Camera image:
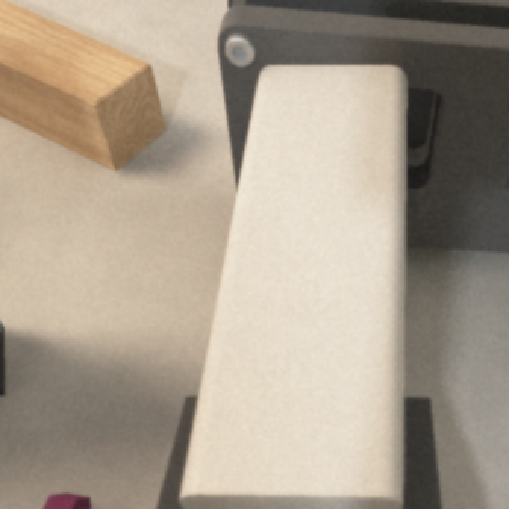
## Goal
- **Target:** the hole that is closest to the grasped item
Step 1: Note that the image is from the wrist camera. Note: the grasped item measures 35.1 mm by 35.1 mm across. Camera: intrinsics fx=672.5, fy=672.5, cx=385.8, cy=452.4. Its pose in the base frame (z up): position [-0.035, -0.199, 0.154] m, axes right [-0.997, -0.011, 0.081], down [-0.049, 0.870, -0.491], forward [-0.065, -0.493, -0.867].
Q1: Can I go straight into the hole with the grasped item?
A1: No. Turn the grasped item 5 deg clockwise, as seen from its tail end. Move the grasped item 8.5 mm to the right and 4.3 mm away from the viewer. Then slide it straight in.

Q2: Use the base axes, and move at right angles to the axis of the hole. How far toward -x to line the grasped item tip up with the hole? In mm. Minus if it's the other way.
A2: 8.5

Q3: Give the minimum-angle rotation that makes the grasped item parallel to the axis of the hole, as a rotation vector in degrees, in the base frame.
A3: [0, 0, 0]

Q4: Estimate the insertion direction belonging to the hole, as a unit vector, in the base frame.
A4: [0.00, -1.00, 0.00]

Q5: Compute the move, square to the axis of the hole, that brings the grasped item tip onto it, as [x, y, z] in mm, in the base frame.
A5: [-8.5, 0.0, -4.4]

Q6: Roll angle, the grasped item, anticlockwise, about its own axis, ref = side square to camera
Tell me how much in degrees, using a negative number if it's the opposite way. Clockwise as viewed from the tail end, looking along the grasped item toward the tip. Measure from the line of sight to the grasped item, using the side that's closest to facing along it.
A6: 9

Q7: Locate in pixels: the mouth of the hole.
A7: (368, 149)

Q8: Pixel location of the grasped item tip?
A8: (337, 133)

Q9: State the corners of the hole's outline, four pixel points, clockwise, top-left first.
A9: (299, 78), (446, 91), (426, 209), (303, 199)

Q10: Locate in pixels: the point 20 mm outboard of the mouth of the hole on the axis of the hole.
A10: (367, 201)

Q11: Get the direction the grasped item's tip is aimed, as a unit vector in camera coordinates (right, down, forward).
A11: [0.02, -0.87, 0.49]

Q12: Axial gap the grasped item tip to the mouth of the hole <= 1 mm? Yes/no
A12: yes

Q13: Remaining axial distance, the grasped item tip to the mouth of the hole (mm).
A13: 0.4 mm

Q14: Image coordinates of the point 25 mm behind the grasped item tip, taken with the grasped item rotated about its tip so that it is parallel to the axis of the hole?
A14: (332, 199)

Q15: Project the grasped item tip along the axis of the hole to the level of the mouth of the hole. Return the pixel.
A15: (337, 132)
